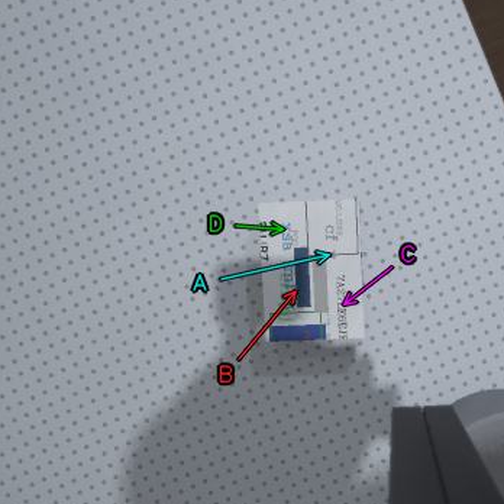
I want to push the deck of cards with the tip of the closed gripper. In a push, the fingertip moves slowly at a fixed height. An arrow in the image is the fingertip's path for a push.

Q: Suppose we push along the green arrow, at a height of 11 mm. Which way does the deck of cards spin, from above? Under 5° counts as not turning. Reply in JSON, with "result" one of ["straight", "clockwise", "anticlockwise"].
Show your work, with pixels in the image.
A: The push goes from (235, 225) to (283, 229).
In the image, it goes mostly right.
The center of mass is at (313, 269).
The push's line passes above the center of mass.
Pushing right, above the center of mass, turns it clockwise.
Answer: {"result": "clockwise"}
